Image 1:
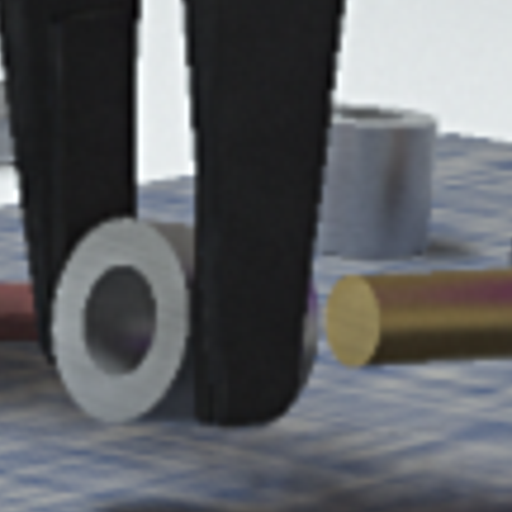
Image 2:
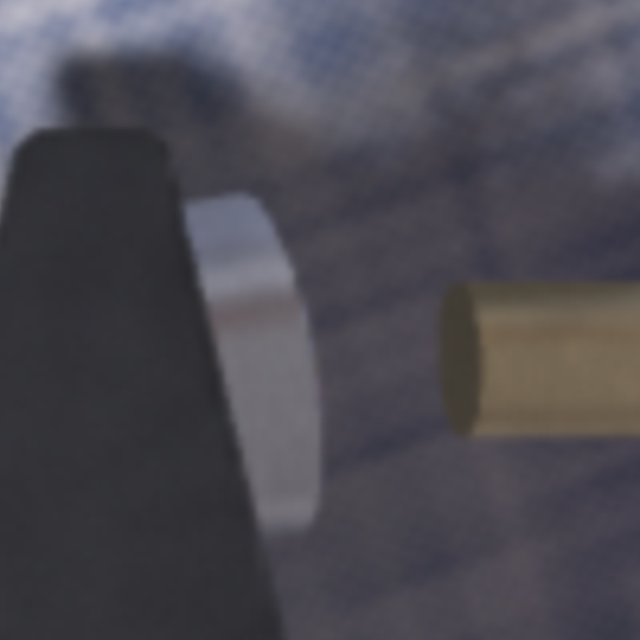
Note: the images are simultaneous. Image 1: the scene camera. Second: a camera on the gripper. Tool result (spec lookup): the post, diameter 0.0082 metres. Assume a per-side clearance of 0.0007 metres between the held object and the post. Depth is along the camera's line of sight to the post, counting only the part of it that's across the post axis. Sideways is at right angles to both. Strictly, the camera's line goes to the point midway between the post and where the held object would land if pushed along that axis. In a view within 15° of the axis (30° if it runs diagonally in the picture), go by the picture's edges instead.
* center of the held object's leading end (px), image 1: x=253, y=330
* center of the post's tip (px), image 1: x=351, y=321
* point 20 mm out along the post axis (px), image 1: x=160, y=330
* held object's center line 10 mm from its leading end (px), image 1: x=166, y=324
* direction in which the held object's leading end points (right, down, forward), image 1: [0.84, 0.03, 0.55]
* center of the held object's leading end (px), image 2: x=271, y=358
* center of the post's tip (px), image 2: x=459, y=358
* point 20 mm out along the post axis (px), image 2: x=100, y=361
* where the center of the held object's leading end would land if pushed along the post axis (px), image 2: x=456, y=357
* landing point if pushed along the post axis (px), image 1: x=352, y=326
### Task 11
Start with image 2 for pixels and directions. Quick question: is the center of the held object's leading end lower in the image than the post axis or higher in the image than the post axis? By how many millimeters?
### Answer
0.1 mm higher
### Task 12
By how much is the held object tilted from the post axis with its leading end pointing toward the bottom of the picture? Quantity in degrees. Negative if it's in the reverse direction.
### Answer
-9
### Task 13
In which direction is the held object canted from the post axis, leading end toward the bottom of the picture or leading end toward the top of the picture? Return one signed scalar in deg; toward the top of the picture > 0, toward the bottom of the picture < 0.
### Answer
9
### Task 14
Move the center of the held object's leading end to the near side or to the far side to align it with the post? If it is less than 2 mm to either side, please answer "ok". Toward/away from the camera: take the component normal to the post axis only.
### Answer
ok
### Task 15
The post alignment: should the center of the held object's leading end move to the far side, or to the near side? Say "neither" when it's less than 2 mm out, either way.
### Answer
neither
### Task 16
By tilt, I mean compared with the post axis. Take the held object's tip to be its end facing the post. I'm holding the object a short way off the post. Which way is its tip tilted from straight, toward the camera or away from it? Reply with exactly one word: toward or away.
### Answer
away
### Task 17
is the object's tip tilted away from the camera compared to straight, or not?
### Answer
yes
